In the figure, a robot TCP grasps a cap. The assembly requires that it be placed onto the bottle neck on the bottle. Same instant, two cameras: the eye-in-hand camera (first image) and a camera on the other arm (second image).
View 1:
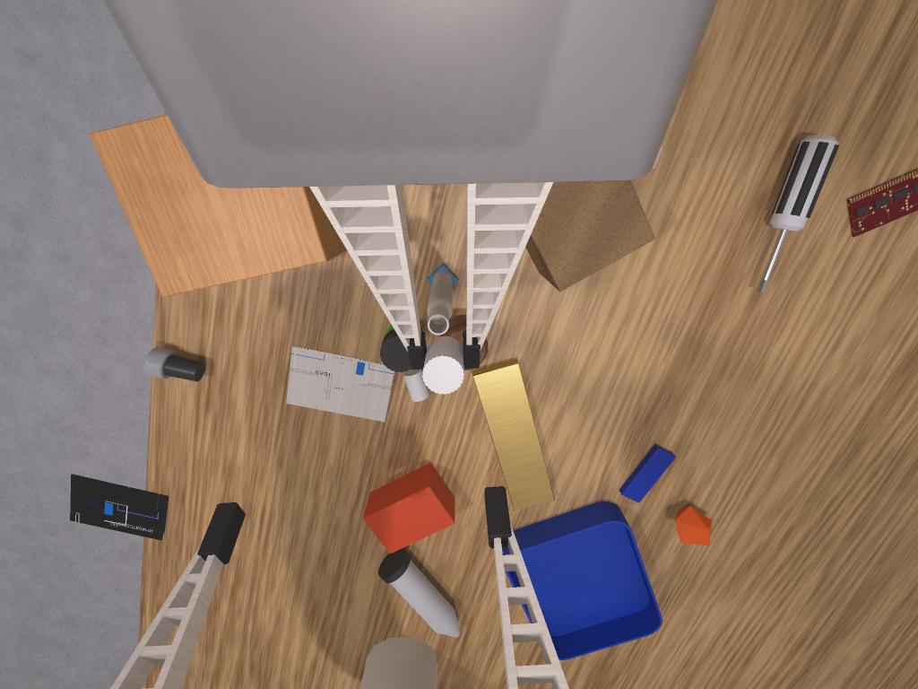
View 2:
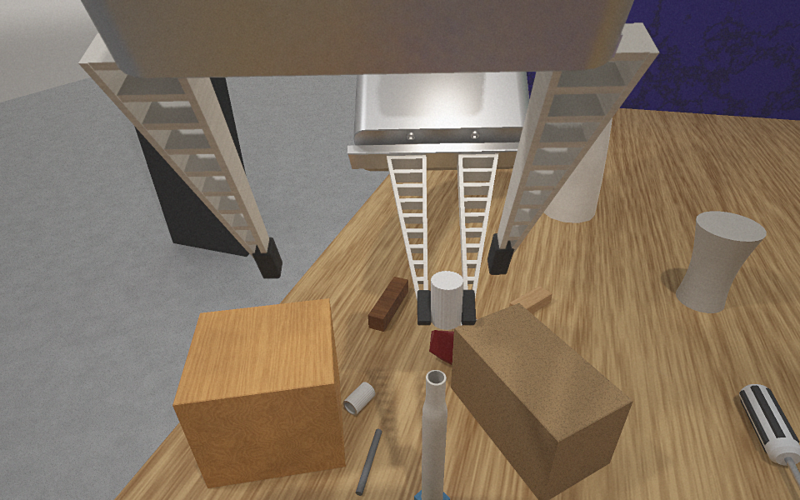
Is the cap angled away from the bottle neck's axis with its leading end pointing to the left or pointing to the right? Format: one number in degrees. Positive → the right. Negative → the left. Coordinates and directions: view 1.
1
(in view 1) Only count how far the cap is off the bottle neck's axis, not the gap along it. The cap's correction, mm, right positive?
-4 mm
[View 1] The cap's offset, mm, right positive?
4 mm
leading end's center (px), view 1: [445, 353]
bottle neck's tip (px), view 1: [438, 325]
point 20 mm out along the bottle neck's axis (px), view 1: [437, 337]
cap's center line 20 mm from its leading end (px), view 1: [443, 371]
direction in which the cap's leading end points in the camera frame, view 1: [0.00, -0.32, 0.95]
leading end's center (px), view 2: [446, 319]
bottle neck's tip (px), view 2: [436, 377]
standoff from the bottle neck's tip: 41 mm
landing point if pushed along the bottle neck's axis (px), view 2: [443, 377]
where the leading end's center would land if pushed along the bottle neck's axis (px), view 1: [446, 324]
